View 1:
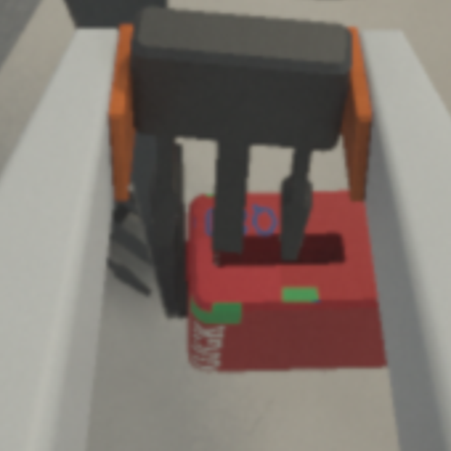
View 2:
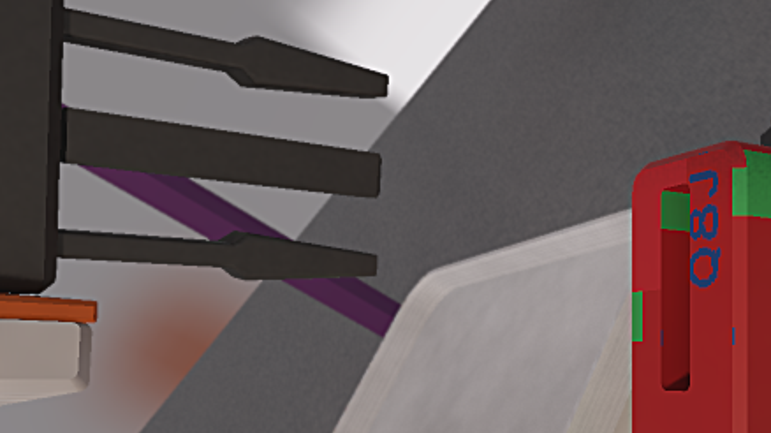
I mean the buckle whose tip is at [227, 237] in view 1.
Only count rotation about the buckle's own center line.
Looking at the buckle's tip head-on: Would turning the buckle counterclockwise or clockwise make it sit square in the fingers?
Clockwise

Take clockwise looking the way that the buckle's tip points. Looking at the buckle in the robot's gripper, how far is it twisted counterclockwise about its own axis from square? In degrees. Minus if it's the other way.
-5

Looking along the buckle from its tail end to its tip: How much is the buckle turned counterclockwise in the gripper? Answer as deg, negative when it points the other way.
-5
